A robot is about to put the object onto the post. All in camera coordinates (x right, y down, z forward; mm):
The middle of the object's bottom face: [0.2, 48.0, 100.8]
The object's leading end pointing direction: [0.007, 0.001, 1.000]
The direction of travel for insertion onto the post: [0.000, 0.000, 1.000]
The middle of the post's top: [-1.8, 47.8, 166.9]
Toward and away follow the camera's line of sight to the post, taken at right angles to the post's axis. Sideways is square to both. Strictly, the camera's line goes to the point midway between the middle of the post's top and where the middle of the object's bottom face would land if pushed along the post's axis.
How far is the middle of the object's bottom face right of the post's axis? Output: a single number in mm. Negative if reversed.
+2
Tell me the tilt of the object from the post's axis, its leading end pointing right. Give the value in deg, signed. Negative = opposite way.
+0.4
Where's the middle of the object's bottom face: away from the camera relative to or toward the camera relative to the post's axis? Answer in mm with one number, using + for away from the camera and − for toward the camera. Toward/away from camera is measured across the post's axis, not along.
0
